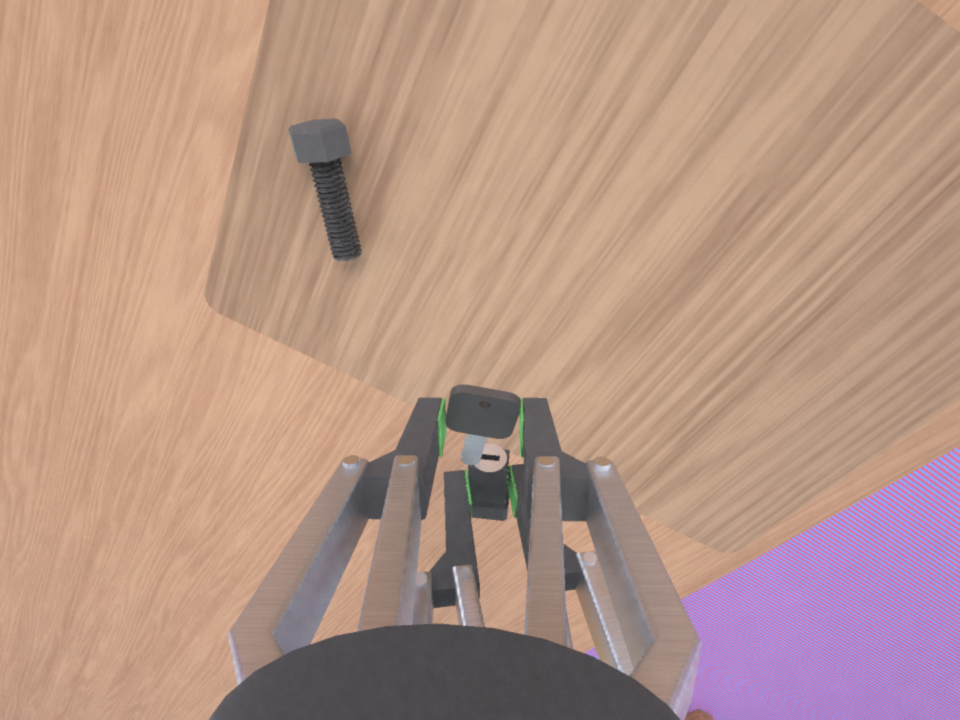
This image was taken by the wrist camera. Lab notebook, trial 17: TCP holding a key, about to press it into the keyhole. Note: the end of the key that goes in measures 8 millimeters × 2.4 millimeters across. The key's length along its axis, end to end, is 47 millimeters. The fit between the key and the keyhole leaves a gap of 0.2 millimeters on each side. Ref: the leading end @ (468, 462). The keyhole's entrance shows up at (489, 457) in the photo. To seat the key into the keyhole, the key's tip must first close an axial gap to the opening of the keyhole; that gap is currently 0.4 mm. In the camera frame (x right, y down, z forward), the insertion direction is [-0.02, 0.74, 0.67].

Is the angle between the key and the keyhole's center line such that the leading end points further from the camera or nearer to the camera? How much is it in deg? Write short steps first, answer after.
Leading end at (468, 462)
30 mm back along its center line: (480, 420)
If it were straight, that would be at (468, 410)
The difference has a component of 8.4 px nearer to the camera
At about 2.15 px/mm, that's 8.4 / 2.15 = 3.9 mm
Its rear end leans asin(3.9 / 30) = 7° that way, so its leading end points further from the camera
So: 7° further
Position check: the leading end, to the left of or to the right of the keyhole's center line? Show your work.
Leading end at (468, 462), keyhole at (489, 457)
Gap along the axis ≈ 0.4 mm
Pushed straight in, it lands at (468, 462)
Its miss has a component of 20.4 px to the left
Scale that way ≈ 2.54 px/mm
Offset = 20.4 / 2.54 = 8.0 mm
So: Left
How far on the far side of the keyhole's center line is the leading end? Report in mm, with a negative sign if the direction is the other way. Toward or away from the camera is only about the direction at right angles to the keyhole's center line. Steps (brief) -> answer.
Leading end at (468, 462), keyhole at (489, 457)
Gap along the axis ≈ 0.4 mm
Pushed straight in, it lands at (468, 462)
Its miss has a component of 5.7 px nearer to the camera
Scale that way ≈ 2.07 px/mm
Offset = 5.7 / 2.07 = 2.8 mm
So: -2.8
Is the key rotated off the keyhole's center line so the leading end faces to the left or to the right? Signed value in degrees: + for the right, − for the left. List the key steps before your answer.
Leading end at (468, 462)
30 mm back along its center line: (480, 420)
If it were straight, that would be at (468, 410)
The difference has a component of 11.6 px to the right
At about 2.84 px/mm, that's 11.6 / 2.84 = 4.1 mm
Its rear end leans asin(4.1 / 30) = 8° that way, so its leading end points to the left
So: -8
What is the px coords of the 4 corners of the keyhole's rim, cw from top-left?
(479, 453), (500, 455), (499, 461), (478, 459)
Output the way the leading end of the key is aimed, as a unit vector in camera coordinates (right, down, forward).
[-0.16, 0.64, 0.75]
